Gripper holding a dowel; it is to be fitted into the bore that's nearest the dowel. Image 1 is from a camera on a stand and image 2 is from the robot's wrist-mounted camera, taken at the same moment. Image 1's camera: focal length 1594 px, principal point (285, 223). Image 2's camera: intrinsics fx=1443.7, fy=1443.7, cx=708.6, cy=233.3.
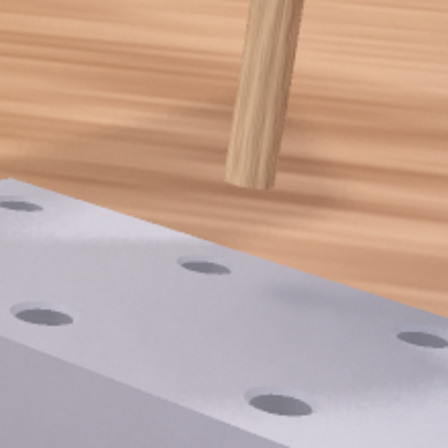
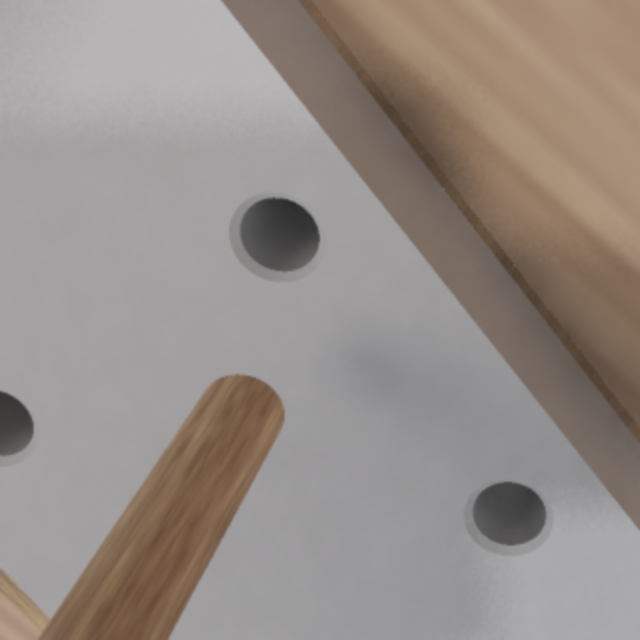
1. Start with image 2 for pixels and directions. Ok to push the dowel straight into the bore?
Not yet. Move the dowel 9.7 mm toward the top of the picture. Then slide it straight in.
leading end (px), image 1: (249, 182)
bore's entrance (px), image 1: (207, 264)
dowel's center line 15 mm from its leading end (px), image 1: (266, 73)
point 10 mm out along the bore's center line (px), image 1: (216, 197)
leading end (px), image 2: (242, 411)
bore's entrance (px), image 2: (277, 237)
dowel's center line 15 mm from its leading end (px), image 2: (183, 508)
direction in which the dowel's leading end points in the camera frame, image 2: [-0.01, -0.36, 0.93]
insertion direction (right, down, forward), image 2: [0.01, -0.36, 0.93]
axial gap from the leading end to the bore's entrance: 15.0 mm
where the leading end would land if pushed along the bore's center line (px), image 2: (292, 334)
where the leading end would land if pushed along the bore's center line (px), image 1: (234, 286)

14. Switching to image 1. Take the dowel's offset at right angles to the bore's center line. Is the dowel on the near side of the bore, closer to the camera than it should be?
Yes

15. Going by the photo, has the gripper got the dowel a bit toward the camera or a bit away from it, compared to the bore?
A bit toward the camera, 8.7 mm.

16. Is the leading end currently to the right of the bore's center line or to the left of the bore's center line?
right

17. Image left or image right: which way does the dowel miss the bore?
Image right

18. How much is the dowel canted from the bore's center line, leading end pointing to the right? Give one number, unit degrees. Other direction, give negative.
-1
